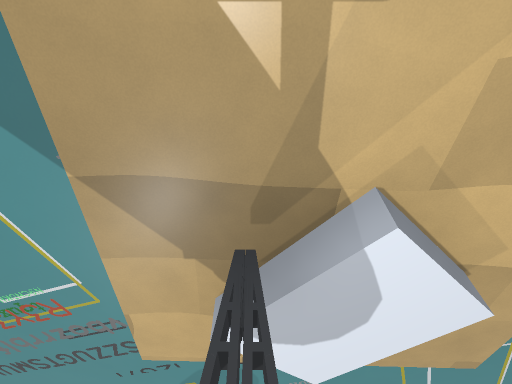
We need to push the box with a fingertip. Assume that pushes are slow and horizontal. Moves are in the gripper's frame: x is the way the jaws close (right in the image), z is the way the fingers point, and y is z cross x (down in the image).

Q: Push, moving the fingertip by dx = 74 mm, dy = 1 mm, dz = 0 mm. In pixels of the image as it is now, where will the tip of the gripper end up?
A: (402, 258)

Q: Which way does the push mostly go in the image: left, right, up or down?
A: right

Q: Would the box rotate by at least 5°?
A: Yes

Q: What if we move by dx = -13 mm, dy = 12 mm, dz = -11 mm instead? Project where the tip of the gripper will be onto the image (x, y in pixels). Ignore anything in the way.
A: (217, 291)

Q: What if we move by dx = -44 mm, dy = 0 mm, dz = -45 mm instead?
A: (114, 358)

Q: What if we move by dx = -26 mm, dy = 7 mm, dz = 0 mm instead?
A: (191, 266)

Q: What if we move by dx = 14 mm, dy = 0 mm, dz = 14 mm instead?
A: (274, 235)
